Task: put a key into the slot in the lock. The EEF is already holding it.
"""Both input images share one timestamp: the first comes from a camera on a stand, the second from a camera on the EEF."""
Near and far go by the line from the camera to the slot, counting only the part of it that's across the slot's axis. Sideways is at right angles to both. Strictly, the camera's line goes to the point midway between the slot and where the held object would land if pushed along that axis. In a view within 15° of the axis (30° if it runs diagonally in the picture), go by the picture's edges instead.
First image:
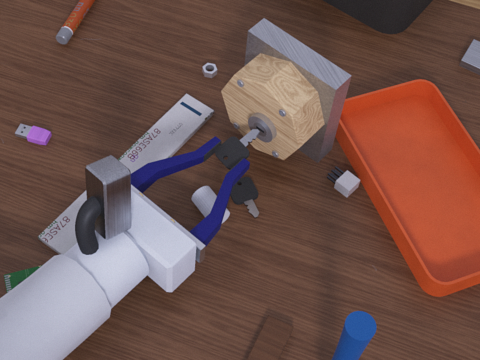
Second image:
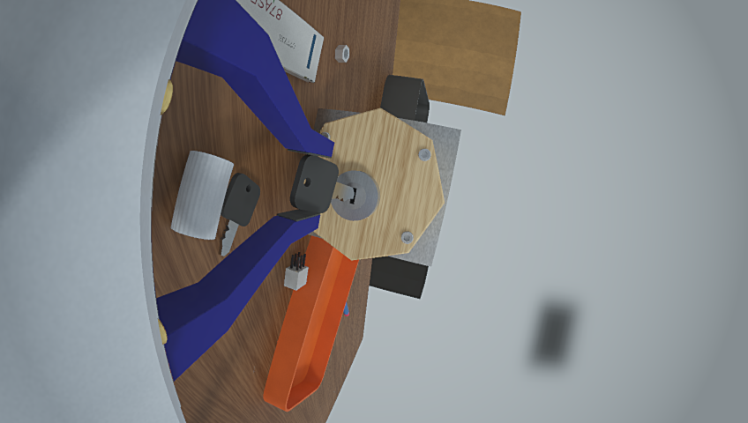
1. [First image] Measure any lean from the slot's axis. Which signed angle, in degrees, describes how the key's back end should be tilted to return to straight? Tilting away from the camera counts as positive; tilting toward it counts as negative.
-20°

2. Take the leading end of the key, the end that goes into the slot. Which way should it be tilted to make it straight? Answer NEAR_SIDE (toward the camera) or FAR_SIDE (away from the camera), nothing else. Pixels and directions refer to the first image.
FAR_SIDE

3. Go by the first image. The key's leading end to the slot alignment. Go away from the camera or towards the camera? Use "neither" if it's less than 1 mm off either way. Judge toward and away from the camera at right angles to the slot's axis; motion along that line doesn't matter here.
neither
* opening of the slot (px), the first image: [260, 129]
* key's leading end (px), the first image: [258, 130]
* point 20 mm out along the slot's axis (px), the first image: [244, 143]
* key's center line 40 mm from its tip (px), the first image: [223, 160]
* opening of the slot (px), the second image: [353, 195]
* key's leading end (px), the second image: [352, 195]
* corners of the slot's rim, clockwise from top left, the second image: [352, 187], [356, 188], [353, 204], [349, 203]
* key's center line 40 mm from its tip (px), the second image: [299, 180]
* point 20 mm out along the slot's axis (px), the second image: [339, 198]
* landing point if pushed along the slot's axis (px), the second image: [353, 195]
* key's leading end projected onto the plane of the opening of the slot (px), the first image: [260, 129]
